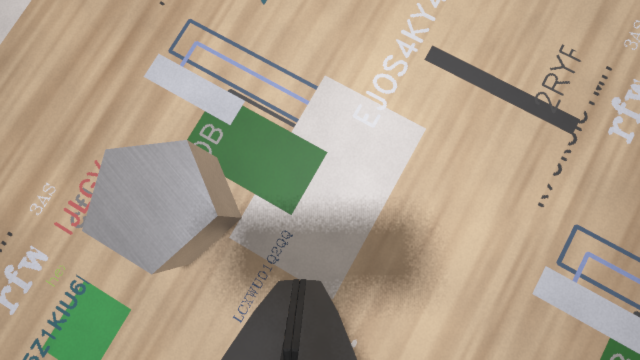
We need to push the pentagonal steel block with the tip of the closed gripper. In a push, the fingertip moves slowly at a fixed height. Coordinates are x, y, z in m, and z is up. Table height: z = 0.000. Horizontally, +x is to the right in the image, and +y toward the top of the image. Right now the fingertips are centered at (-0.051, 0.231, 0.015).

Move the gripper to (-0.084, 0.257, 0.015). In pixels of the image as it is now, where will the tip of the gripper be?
(199, 205)

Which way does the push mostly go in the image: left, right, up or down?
left

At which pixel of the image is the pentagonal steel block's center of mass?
(170, 203)

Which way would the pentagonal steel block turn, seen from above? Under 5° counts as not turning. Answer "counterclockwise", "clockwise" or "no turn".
counterclockwise

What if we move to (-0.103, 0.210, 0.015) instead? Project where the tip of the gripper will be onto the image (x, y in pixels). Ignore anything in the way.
(134, 355)

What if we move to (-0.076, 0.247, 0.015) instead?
(225, 234)
